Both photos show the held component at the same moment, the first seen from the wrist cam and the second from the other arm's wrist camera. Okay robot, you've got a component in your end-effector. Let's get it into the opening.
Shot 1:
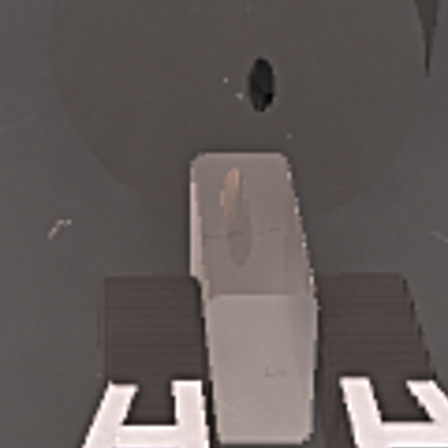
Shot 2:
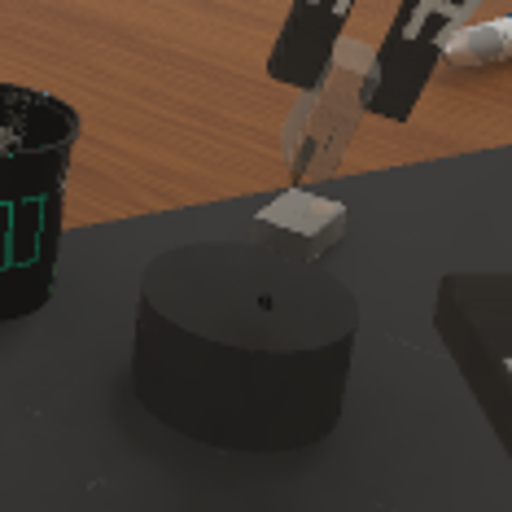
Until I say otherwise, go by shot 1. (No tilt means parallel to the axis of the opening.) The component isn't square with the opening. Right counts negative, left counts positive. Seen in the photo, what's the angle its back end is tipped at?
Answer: -15°
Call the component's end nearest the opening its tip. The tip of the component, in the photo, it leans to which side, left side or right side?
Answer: left
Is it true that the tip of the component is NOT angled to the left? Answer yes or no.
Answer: no
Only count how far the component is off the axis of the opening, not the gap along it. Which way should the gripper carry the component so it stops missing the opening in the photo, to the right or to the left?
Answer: It should carry it to the left.
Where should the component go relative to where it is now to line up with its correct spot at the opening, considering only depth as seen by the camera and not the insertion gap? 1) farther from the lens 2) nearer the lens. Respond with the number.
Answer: 1
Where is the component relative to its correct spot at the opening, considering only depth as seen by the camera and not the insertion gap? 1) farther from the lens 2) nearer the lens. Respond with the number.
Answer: 2
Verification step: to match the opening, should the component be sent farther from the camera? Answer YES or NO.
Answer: YES
